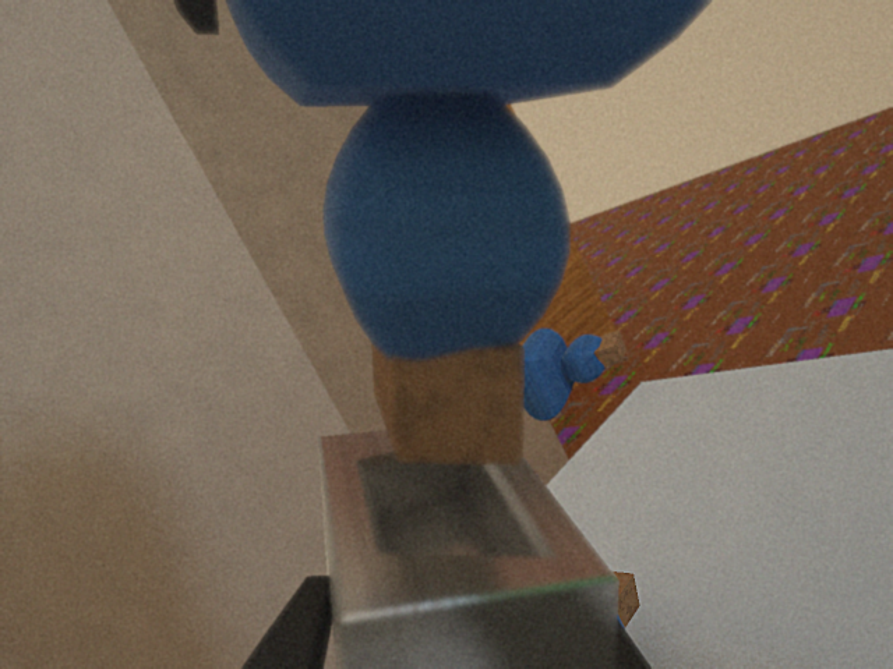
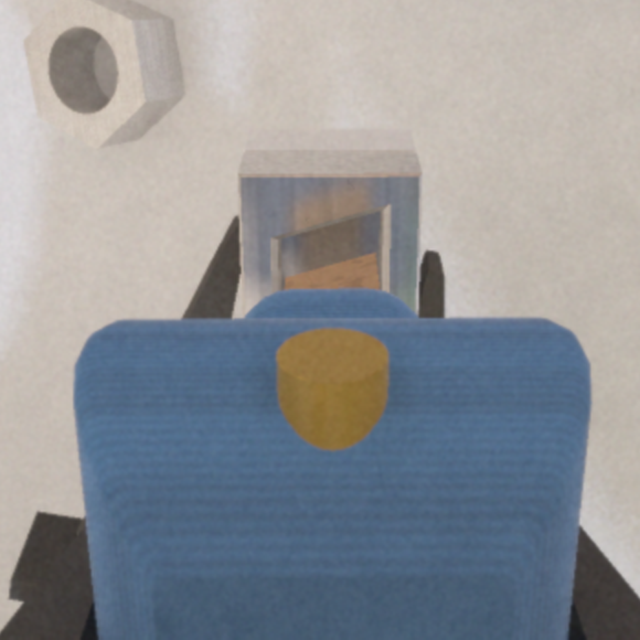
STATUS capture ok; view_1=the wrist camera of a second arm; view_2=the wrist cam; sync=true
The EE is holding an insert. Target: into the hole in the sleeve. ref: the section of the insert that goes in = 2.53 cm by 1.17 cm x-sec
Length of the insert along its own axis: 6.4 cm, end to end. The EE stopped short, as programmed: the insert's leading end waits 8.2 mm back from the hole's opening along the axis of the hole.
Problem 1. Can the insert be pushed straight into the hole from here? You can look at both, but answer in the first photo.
Yes. It's lined up and straight, so push it straight in.
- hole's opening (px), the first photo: (438, 492)
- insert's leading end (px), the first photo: (436, 424)
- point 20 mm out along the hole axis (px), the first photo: (434, 321)
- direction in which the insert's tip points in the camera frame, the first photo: [0.01, 0.97, 0.26]
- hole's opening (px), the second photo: (330, 308)
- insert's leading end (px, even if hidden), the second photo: (330, 336)
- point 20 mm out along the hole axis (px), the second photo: (330, 381)
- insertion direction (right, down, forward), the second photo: [0.00, -0.34, 0.94]
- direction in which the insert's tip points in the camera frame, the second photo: [0.00, -0.34, 0.94]
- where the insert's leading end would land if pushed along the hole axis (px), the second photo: (330, 308)
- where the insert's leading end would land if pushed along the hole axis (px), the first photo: (438, 492)
